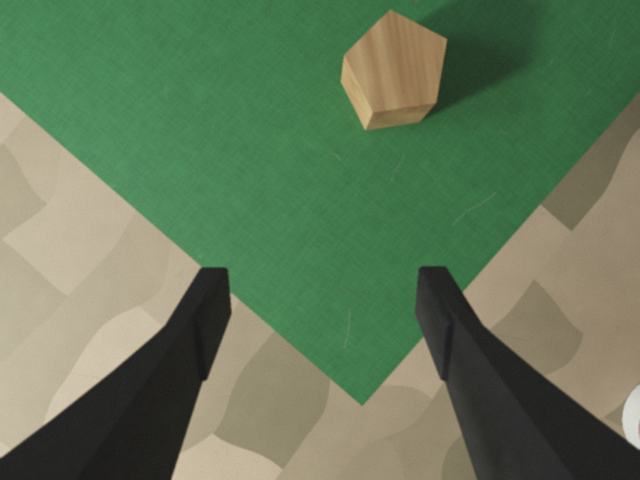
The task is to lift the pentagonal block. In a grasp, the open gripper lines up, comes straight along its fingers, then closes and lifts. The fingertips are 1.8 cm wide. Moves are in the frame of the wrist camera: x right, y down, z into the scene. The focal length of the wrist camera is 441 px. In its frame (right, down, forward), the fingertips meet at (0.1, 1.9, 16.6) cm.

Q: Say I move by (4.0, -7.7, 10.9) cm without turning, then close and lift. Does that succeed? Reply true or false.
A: false

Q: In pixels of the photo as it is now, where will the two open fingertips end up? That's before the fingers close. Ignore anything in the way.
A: (329, 147) and (442, 146)

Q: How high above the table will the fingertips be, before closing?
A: 1.8 cm

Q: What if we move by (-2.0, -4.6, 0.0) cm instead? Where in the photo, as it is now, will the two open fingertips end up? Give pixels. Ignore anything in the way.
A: (176, 168) and (362, 168)

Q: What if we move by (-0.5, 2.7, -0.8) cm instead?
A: (212, 368) and (407, 368)

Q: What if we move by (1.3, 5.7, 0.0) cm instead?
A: (265, 442) and (451, 442)

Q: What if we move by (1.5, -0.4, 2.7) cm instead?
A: (276, 274) and (436, 274)

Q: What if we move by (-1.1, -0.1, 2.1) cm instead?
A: (215, 283) and (379, 283)

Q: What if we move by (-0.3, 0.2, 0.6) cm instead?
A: (227, 295) and (405, 295)

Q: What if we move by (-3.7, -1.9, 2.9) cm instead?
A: (160, 240) and (318, 239)
